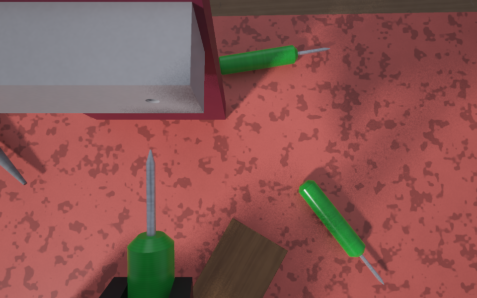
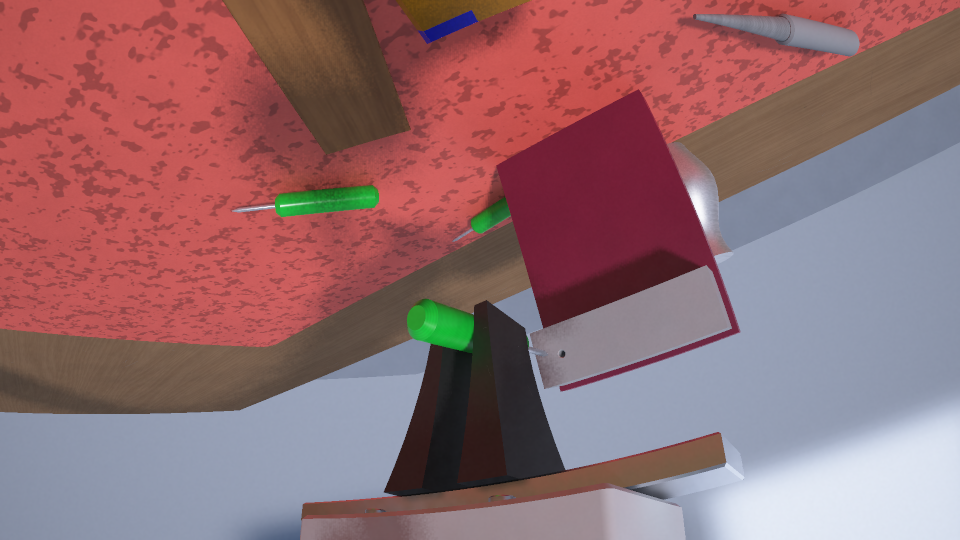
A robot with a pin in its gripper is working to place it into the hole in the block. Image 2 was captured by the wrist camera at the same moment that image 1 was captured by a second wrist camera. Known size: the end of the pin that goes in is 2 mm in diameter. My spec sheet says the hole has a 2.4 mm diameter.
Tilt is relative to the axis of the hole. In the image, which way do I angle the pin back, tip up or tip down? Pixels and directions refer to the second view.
Tip up
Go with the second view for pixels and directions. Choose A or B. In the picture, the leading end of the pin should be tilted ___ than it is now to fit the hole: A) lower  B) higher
B
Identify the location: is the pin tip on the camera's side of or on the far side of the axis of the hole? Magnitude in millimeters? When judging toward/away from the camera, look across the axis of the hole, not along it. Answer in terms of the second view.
0.0 mm
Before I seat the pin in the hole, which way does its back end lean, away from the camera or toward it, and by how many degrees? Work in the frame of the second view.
Away from the camera, by 2 degrees.
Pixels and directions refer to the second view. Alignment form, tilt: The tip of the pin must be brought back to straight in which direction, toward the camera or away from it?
The tip must be brought back 2° away from the camera.
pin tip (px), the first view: [150, 149]
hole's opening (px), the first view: [152, 101]
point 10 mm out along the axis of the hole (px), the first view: [150, 145]
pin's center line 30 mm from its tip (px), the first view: [151, 286]
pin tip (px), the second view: [547, 354]
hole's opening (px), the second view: [561, 353]
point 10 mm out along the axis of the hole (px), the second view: [549, 354]
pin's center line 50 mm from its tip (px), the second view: [450, 327]
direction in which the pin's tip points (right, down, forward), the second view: [0.59, 0.27, 0.76]
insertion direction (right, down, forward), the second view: [0.56, 0.13, 0.82]
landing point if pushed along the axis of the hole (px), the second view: [561, 354]
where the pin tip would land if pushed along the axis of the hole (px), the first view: [152, 100]
